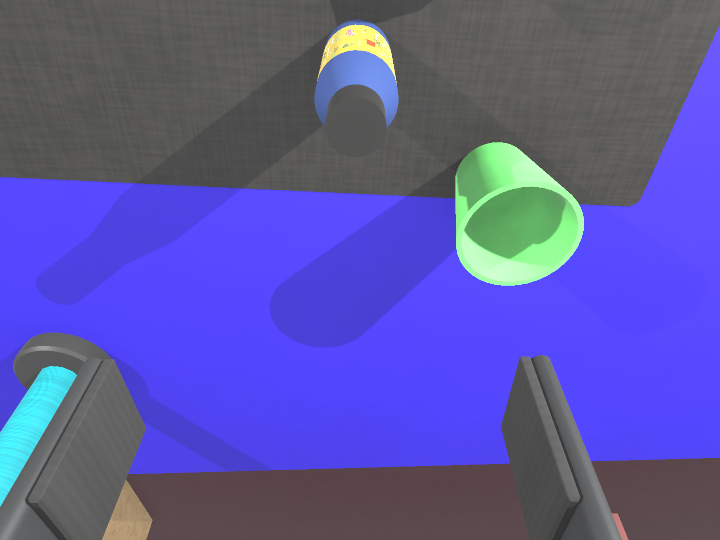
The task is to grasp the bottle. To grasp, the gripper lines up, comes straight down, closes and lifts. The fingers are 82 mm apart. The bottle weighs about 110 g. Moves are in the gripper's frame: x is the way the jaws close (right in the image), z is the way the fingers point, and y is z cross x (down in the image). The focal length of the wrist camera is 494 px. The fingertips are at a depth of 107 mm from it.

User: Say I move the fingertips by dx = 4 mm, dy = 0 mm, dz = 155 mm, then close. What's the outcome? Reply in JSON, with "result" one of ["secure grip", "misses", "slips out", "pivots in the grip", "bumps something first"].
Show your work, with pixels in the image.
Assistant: Open fingertips: (263, 125) and (439, 123)
Their height above the table: 114 mm
Way in: clear.
The fingers overlap it by 7 mm from their tips.
Width at the pads: 27 mm
Once gripped, the pads press on it head-on.
Weight: about 110 g
Center of mass: (356, 81), 1 mm horizontally from the middle of where it's gripped
The pads can hold that.
Answer: {"result": "secure grip"}

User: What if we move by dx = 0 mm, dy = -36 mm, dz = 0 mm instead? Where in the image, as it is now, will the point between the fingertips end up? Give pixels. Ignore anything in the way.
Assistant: (307, 262)

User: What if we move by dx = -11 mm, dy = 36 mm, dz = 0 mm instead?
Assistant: (285, 482)
